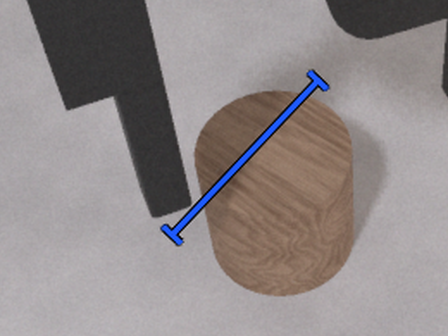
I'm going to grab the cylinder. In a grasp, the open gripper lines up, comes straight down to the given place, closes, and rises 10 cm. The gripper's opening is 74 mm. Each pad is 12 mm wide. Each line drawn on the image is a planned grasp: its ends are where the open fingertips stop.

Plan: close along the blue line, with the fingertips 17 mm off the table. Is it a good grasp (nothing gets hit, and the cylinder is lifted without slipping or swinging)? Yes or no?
No
